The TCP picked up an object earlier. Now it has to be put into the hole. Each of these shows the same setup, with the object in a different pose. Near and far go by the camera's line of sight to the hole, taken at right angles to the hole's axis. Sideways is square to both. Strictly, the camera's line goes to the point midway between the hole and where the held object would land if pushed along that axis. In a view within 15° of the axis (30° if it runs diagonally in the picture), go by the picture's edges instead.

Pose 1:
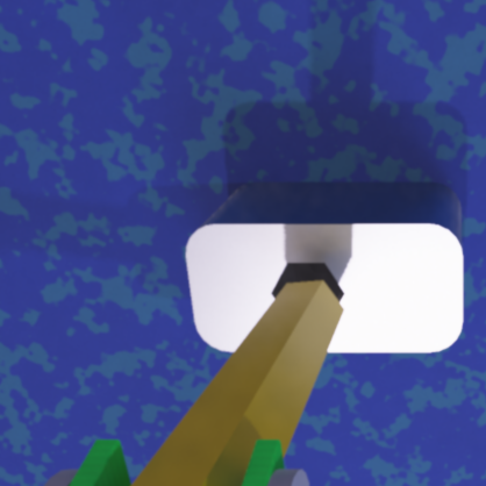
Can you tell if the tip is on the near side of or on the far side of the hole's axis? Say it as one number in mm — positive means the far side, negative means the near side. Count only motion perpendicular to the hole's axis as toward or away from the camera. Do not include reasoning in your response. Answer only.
-1.7

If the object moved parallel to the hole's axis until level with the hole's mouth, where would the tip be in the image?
(318, 289)

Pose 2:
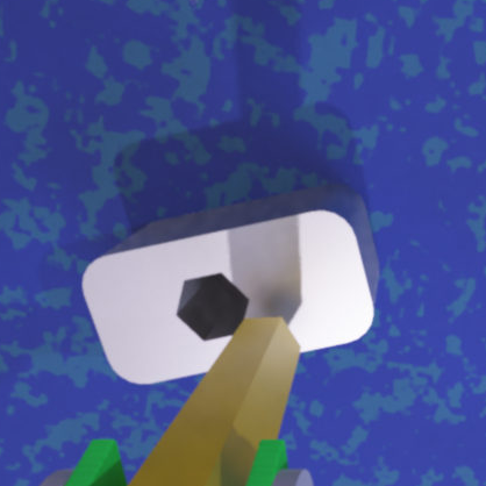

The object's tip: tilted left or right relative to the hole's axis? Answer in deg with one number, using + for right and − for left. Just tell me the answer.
-4

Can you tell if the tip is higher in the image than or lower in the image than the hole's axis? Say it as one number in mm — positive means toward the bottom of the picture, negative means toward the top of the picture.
5.0

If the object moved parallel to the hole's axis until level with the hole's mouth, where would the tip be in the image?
(274, 329)

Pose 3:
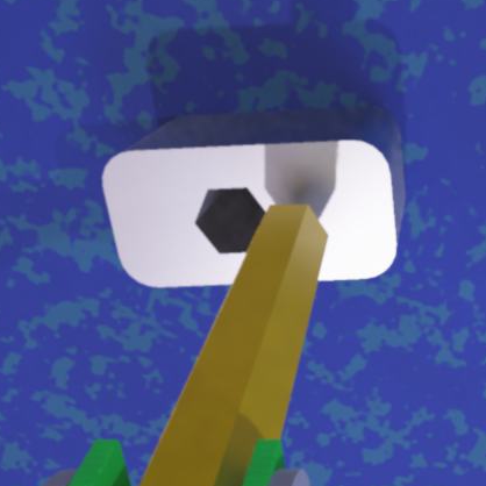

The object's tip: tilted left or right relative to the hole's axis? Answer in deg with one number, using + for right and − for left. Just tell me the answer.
-3

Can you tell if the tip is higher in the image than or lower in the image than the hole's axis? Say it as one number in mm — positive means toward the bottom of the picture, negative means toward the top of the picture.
-0.8

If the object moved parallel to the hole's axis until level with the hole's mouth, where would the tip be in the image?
(301, 217)

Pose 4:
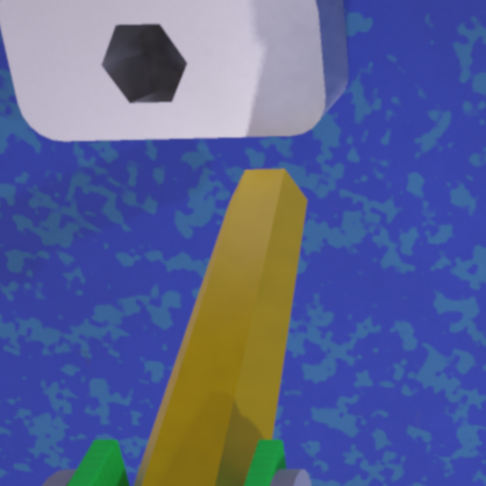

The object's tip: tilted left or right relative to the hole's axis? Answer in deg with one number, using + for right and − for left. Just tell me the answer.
-5

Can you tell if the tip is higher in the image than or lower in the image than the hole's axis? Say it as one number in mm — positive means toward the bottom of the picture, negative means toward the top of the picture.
22.4

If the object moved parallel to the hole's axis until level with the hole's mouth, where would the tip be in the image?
(276, 189)

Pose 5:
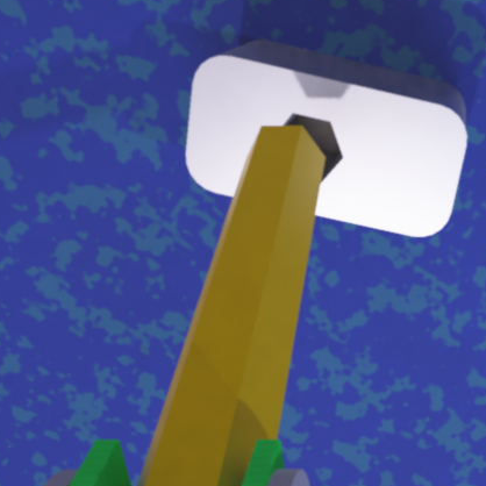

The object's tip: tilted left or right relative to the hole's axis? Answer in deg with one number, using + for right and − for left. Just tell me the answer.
-3

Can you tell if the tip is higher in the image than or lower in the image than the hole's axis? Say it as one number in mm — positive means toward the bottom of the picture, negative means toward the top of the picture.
-4.1

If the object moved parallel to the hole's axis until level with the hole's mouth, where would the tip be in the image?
(309, 129)

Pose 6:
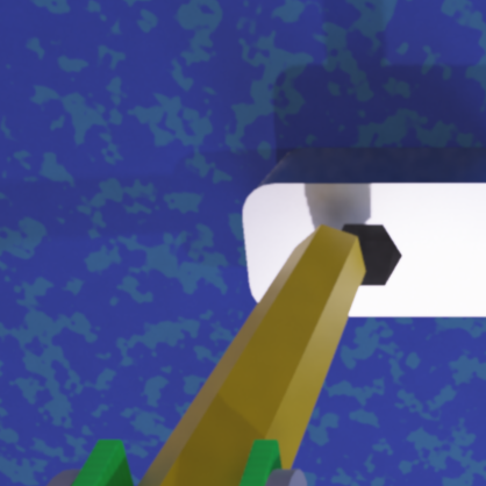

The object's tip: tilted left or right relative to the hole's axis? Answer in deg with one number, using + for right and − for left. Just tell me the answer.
2

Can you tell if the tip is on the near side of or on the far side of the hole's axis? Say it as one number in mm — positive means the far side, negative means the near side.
-1.4

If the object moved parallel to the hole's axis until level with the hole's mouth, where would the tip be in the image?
(339, 238)

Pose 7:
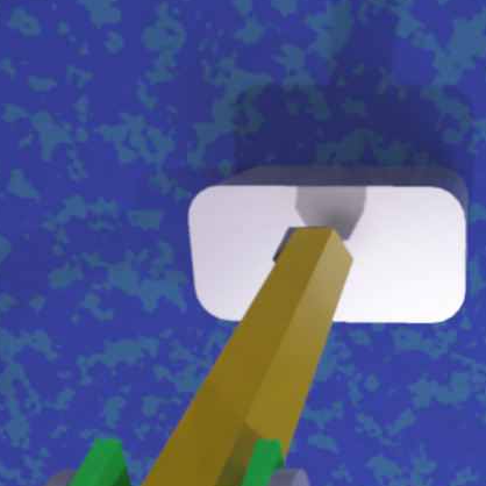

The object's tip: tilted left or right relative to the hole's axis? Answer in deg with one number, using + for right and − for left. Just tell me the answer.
-2

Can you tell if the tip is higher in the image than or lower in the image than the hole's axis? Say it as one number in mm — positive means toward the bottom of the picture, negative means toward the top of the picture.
-3.2

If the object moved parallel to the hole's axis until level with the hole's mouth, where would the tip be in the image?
(329, 243)

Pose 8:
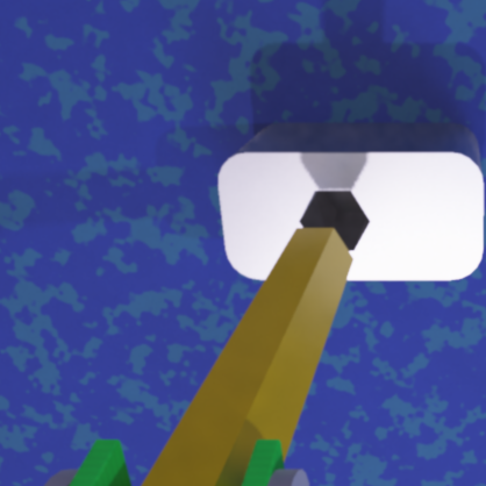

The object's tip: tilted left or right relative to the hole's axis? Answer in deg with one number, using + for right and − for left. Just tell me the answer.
0

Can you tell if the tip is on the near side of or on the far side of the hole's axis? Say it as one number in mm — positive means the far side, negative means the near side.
0.0

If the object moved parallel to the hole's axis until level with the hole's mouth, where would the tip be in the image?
(334, 221)
